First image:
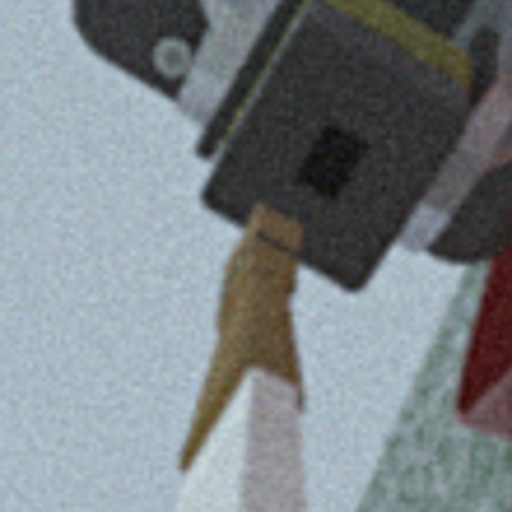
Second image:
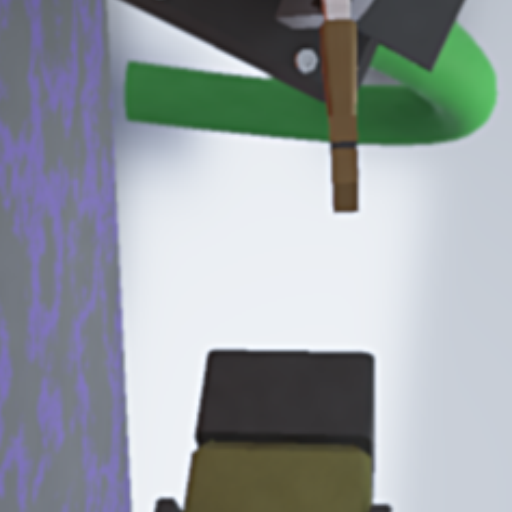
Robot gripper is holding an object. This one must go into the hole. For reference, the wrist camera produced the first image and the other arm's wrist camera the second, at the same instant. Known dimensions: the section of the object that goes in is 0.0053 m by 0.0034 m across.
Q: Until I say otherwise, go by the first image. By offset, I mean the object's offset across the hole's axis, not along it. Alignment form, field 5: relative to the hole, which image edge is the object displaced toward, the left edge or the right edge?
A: Left edge
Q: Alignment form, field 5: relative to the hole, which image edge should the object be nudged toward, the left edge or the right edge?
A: Right edge
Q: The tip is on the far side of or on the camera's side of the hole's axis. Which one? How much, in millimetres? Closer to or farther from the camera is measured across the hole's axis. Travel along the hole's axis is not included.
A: camera's side, 2 mm
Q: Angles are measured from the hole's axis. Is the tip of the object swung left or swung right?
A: It's swung left.
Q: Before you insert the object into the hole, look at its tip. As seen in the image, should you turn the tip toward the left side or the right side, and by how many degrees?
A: The right side, 4.4 degrees
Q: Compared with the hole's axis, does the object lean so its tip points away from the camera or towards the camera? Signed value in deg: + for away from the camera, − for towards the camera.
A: -2.3
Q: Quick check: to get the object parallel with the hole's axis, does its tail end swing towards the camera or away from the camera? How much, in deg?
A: towards, 2.3°
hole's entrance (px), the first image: [331, 162]
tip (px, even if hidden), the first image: [263, 241]
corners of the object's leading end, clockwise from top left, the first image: [261, 205], [297, 225], [266, 277], [230, 258]
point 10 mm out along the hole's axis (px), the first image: [321, 199]
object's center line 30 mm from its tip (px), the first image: [240, 442]
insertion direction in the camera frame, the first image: [0.11, -0.48, 0.87]
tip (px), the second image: [345, 198]
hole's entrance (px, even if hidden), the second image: [297, 404]
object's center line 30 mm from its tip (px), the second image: [338, 44]
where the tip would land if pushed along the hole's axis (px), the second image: [331, 398]
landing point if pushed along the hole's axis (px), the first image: [300, 129]
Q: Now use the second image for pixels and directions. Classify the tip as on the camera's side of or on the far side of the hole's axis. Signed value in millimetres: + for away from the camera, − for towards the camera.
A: -2
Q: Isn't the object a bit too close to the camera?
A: Yes
